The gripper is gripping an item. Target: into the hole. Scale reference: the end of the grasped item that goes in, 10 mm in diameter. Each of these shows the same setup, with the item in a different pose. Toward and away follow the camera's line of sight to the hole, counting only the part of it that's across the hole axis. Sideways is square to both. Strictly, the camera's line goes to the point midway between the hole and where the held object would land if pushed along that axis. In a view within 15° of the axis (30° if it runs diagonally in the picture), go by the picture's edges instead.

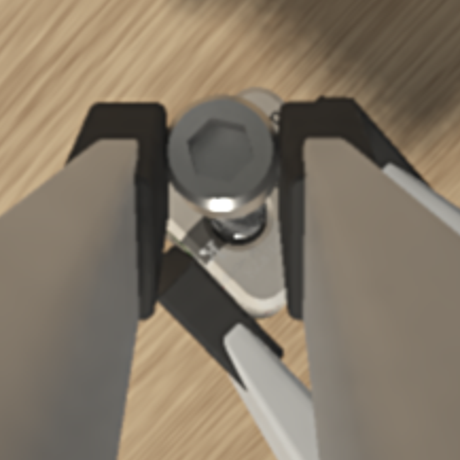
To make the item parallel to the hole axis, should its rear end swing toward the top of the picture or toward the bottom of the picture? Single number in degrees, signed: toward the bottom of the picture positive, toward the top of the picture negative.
0
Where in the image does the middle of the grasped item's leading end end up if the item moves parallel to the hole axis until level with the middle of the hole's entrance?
[238, 226]
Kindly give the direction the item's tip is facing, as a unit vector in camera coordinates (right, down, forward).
[0.07, 0.30, 0.95]

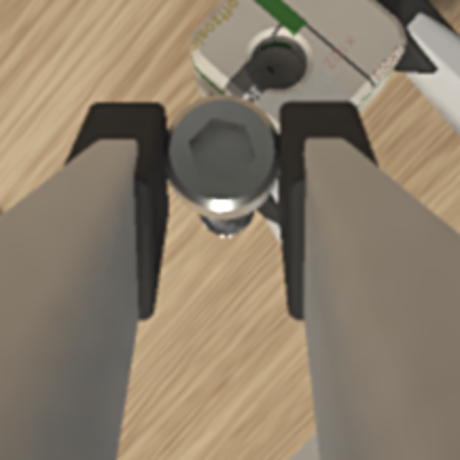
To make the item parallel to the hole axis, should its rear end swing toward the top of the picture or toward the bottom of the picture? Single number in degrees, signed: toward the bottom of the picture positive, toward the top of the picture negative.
3
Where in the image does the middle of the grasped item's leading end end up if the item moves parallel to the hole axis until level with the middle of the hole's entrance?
[227, 221]
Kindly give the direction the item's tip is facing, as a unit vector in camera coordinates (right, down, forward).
[0.02, 0.30, 0.95]

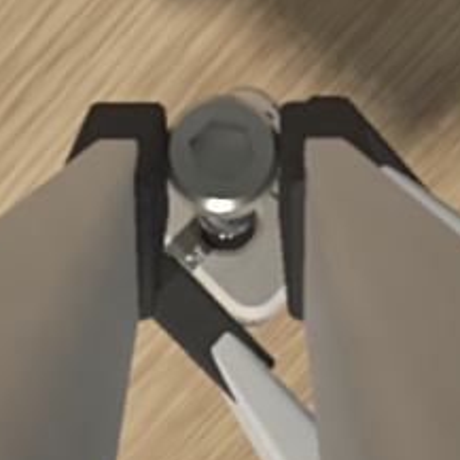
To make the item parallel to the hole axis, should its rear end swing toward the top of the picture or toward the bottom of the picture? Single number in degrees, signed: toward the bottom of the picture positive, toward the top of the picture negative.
0
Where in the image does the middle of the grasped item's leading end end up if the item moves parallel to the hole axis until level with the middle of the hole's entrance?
[226, 219]
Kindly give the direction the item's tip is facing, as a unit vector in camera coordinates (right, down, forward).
[0.02, 0.30, 0.95]

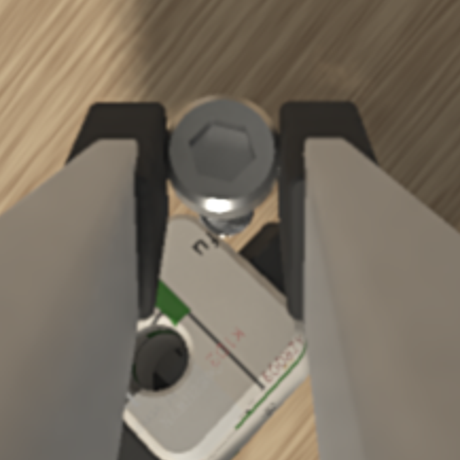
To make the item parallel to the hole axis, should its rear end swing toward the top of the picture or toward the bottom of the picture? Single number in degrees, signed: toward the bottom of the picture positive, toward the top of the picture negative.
-7
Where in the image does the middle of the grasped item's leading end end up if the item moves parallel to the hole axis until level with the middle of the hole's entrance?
[233, 225]
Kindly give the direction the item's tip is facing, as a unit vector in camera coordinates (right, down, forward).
[0.02, 0.30, 0.95]

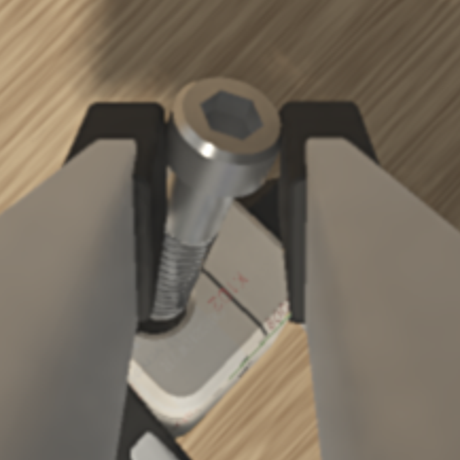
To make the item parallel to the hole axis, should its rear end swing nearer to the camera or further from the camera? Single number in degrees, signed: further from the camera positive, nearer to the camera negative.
-17
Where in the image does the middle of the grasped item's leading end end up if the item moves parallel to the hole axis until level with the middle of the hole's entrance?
[156, 299]
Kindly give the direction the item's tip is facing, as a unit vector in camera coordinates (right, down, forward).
[-0.27, 0.69, 0.67]

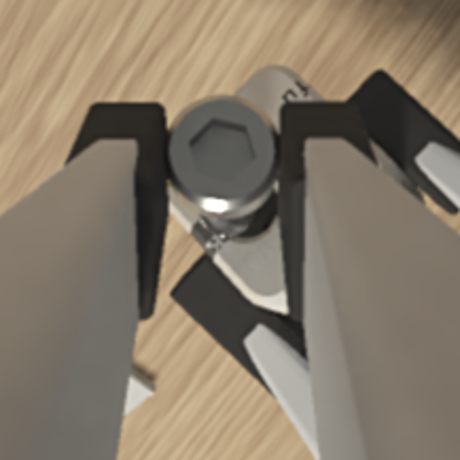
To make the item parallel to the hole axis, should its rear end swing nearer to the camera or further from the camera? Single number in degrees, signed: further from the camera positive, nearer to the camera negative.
19
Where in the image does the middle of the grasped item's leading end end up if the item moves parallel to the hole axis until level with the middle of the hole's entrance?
[233, 212]
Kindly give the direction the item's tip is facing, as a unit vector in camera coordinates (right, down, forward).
[0.02, 0.30, 0.95]

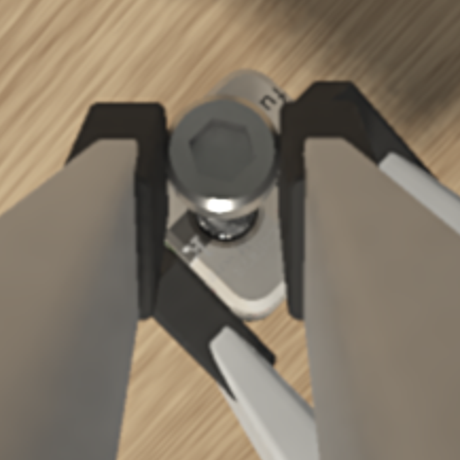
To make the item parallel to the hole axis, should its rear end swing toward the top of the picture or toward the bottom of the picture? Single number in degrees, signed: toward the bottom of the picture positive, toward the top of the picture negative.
0
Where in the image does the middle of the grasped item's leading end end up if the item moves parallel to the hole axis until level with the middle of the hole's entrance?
[225, 210]
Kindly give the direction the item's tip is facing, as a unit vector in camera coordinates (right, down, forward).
[0.02, 0.30, 0.95]

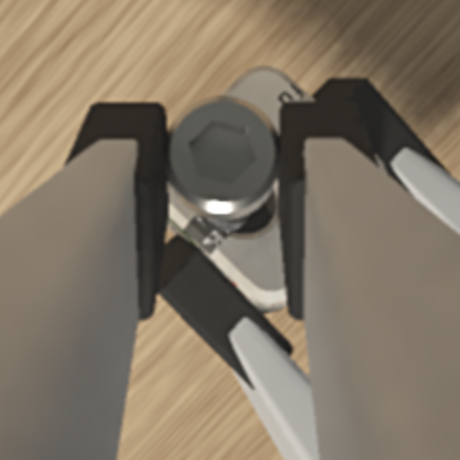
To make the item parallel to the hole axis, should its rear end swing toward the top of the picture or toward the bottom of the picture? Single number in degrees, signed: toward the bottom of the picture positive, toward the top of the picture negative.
-1
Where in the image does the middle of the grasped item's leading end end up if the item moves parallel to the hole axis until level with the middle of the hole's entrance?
[223, 210]
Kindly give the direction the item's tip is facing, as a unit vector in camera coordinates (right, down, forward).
[0.00, 0.28, 0.96]
